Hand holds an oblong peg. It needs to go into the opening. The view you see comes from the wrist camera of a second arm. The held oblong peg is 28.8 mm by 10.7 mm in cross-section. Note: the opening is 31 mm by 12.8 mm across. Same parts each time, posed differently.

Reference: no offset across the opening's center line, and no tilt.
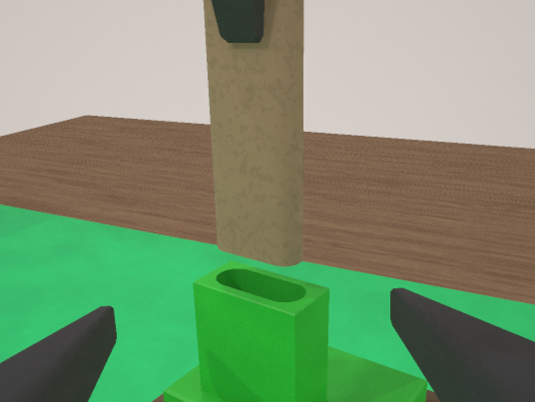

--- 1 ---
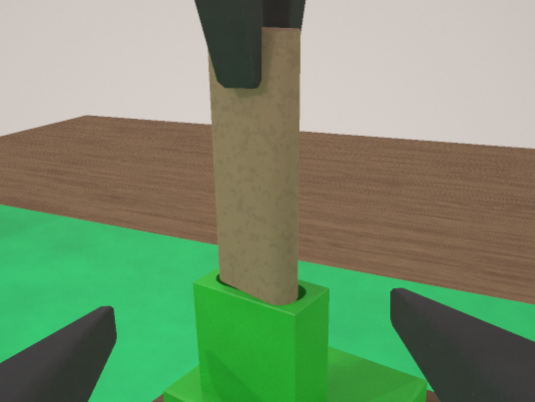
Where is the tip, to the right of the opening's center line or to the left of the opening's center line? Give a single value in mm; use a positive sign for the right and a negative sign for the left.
-1
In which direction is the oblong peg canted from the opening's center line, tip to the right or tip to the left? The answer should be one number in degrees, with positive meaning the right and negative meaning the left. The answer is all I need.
0
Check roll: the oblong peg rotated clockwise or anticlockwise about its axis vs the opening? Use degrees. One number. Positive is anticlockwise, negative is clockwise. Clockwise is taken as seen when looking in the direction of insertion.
-9
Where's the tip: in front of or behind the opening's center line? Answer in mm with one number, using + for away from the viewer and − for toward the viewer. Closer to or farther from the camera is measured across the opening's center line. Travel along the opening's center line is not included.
-2
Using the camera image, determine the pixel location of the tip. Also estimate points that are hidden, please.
[257, 285]
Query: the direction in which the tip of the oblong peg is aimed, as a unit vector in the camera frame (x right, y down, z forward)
[0.03, 0.91, 0.40]

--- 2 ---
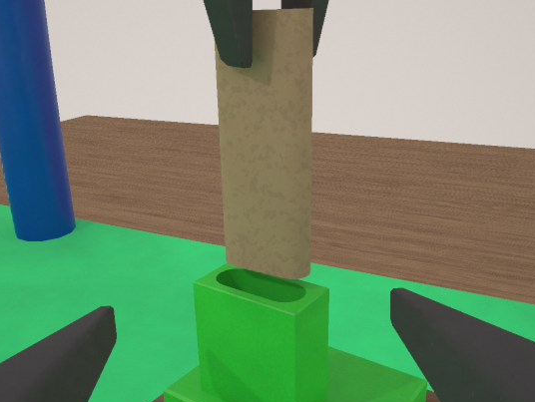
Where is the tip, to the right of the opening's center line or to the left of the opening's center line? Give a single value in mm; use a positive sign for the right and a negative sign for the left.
2
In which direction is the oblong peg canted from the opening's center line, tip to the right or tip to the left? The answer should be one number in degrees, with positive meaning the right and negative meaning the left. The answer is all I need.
0
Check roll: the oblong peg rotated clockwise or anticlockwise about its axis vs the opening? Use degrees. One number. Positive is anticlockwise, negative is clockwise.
3
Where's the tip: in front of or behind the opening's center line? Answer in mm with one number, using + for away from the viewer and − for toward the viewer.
4
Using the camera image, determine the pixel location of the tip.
[267, 265]
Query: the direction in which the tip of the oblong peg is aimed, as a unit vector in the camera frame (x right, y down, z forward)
[0.03, 0.92, 0.38]

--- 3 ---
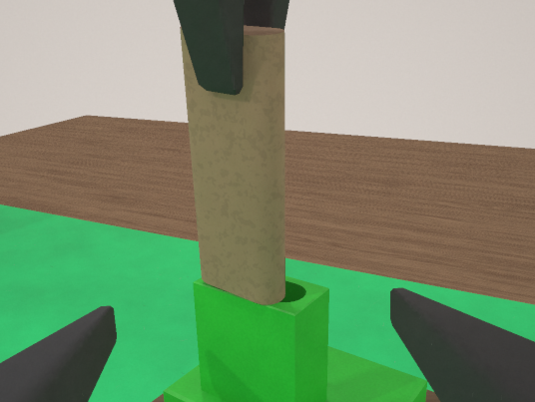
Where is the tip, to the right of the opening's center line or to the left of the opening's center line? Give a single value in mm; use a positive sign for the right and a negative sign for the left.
-5
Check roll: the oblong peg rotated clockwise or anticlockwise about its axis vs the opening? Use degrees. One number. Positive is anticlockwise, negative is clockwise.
0
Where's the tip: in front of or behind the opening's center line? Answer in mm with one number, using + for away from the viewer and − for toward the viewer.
-3
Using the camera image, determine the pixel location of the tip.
[242, 284]
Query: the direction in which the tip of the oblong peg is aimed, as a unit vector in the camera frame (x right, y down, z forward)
[0.04, 0.87, 0.48]

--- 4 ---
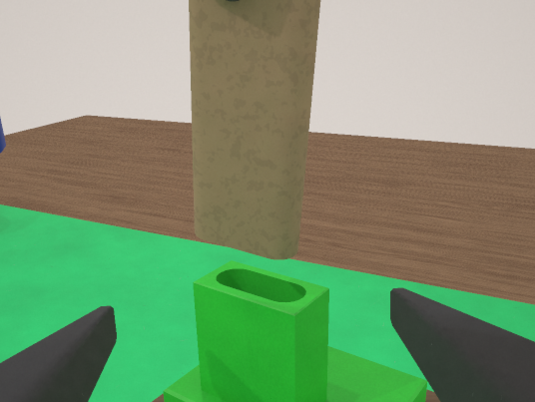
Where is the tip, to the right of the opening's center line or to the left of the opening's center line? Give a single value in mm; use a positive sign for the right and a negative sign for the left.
-4
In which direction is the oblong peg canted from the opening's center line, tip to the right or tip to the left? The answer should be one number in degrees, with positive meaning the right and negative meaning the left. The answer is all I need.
-3
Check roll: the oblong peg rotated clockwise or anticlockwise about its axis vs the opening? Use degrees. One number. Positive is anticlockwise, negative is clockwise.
11
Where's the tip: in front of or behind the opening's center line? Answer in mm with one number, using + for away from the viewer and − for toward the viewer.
-19
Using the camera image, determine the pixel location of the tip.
[245, 239]
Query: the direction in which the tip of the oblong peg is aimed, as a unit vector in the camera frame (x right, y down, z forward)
[-0.03, 0.85, 0.53]

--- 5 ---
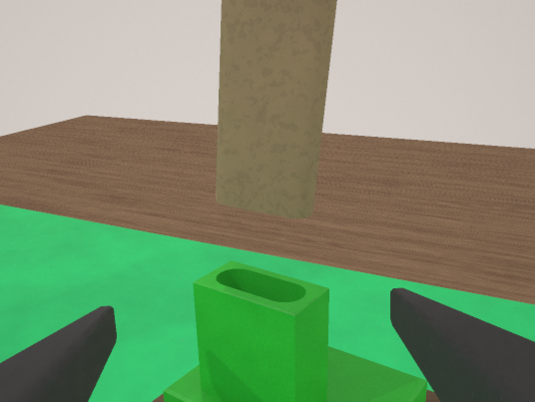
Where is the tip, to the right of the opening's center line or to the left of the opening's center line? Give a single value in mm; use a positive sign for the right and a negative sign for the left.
2
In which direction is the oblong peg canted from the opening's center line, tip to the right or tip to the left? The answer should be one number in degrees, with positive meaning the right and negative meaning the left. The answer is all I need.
-5
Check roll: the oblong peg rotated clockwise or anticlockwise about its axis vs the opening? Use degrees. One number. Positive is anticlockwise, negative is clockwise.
17
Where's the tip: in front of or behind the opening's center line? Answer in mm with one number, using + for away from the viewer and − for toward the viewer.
-1
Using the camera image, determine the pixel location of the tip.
[263, 205]
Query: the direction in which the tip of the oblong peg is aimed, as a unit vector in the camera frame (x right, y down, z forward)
[-0.05, 0.89, 0.45]

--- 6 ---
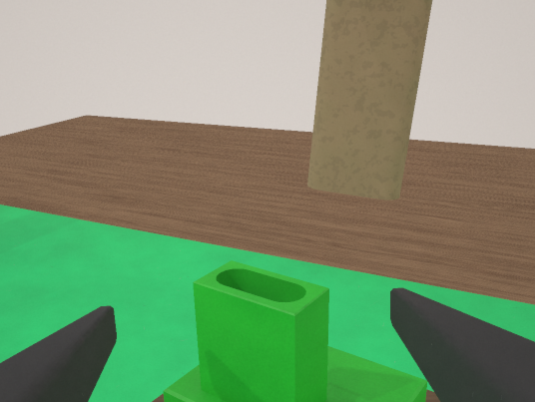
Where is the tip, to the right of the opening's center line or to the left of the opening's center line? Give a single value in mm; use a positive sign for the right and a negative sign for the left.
28
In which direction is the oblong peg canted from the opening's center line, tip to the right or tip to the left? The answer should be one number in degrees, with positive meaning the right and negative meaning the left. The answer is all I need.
-5
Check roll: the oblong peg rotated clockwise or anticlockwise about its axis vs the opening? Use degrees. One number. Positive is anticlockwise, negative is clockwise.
18
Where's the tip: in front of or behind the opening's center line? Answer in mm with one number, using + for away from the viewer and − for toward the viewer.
18
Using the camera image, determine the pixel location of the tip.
[352, 190]
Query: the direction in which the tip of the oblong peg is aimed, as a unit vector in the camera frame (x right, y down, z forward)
[-0.06, 0.93, 0.37]

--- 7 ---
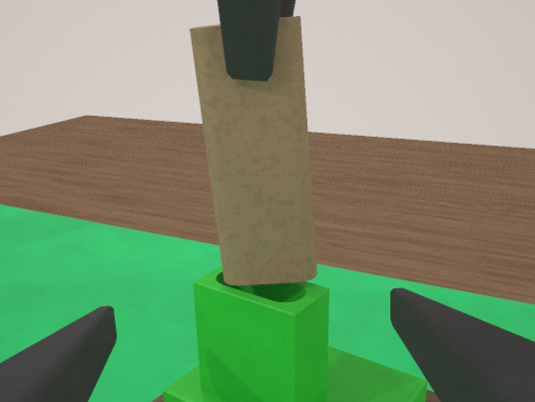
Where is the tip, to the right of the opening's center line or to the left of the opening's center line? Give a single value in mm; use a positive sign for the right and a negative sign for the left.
3
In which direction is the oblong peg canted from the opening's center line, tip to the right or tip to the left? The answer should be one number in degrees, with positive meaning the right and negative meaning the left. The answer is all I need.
4
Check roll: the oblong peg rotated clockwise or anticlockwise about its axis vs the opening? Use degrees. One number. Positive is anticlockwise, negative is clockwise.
32
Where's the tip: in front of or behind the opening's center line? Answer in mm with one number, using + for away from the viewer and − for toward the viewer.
2
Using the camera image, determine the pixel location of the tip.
[270, 275]
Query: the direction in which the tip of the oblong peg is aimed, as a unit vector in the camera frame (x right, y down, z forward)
[0.11, 0.92, 0.39]
